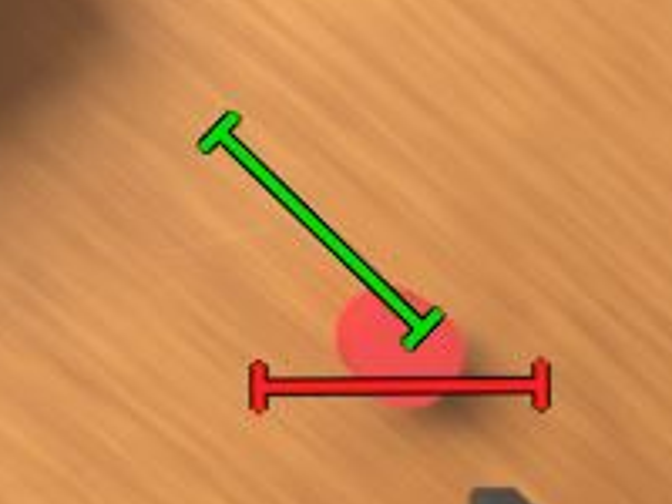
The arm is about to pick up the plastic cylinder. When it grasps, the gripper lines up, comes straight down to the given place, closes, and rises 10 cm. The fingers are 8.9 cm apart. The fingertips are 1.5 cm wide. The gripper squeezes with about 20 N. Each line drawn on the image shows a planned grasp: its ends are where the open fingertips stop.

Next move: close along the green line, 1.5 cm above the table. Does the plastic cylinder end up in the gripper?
No
